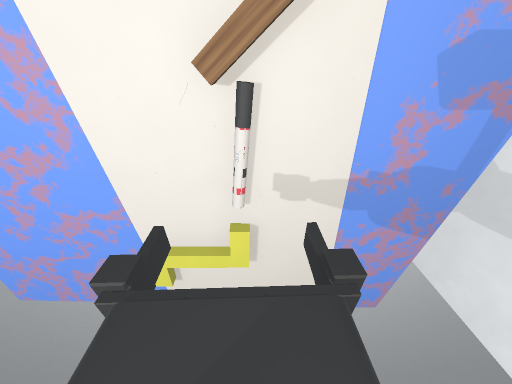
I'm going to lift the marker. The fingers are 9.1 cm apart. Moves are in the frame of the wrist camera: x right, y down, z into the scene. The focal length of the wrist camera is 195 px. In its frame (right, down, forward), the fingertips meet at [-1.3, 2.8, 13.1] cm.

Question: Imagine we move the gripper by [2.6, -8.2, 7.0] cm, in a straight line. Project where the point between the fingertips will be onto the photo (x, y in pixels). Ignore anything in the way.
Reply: [269, 139]

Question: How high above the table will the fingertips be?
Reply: 1.7 cm

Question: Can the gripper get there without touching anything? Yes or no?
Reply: Yes

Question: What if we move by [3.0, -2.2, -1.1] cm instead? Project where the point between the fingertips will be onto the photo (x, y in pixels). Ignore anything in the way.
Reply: [284, 201]

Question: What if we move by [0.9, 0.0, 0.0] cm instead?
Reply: [250, 234]

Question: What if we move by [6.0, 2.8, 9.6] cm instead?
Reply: [297, 240]

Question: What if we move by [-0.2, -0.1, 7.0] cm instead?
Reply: [241, 218]
